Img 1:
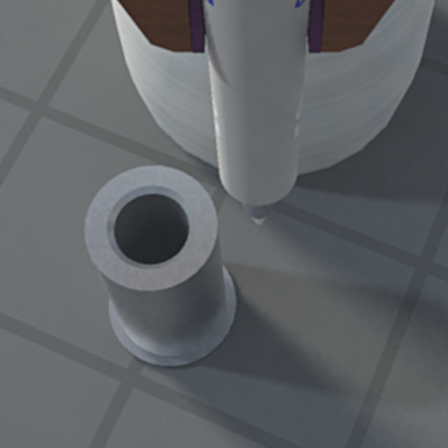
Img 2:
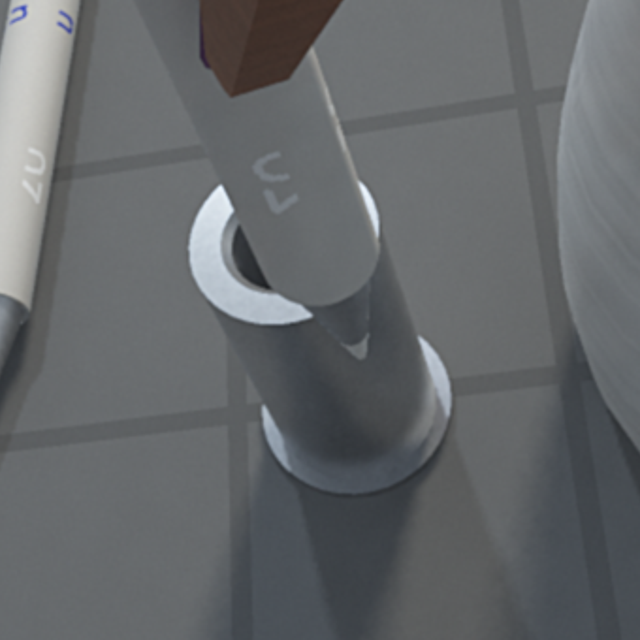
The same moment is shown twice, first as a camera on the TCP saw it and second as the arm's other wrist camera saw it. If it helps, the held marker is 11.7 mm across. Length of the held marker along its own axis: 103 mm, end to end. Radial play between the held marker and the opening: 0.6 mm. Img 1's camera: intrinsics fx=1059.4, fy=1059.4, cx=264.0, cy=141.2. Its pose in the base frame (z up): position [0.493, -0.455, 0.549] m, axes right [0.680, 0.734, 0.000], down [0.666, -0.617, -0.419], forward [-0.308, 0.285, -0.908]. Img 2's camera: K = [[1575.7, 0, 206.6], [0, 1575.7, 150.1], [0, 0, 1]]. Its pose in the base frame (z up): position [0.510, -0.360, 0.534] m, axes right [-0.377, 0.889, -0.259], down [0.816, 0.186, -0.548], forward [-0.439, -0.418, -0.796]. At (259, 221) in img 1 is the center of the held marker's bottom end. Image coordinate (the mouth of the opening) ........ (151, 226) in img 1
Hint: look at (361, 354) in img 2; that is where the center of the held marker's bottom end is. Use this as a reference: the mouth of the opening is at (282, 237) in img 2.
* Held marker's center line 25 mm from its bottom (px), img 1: (258, 161)
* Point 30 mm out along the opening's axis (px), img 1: (130, 153)
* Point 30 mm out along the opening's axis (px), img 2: (216, 86)
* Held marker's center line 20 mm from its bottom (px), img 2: (324, 263)
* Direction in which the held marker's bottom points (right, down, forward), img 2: [0.26, 0.55, 0.80]
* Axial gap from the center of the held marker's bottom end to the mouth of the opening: 0.2 mm
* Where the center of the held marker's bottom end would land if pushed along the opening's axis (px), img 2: (361, 354)
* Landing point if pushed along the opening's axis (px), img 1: (259, 221)
